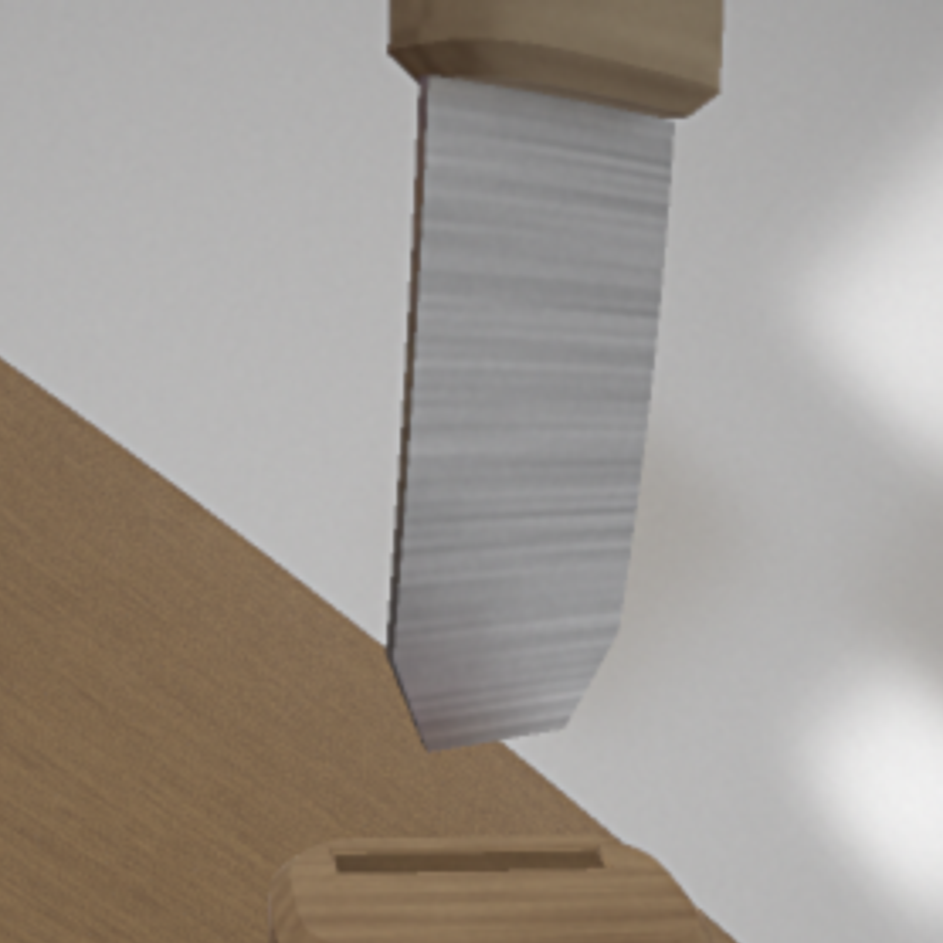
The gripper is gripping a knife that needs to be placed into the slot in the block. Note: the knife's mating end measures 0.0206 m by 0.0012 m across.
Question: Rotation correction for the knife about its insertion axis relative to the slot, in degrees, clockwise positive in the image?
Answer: +20
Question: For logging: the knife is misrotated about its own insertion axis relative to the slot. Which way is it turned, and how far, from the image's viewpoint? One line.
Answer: counterclockwise 20 degrees
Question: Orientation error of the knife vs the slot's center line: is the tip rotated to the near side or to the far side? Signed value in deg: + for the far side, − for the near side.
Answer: 4
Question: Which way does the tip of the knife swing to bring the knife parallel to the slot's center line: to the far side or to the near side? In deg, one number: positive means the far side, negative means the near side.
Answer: -4
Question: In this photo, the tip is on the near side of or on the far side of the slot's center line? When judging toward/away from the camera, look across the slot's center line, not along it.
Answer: near side
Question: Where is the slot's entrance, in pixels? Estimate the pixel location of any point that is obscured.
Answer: (473, 858)
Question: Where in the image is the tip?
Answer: (496, 738)
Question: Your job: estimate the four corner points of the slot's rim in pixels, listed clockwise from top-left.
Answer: (333, 850), (595, 846), (609, 866), (338, 871)
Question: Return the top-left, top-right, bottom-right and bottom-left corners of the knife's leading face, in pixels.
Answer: (424, 749), (559, 726), (564, 729), (428, 752)
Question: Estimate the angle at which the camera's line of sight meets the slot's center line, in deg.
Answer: 63°
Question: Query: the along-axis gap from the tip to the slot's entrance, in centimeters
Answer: 1.2 cm
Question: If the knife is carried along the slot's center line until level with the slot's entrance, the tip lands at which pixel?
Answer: (481, 871)
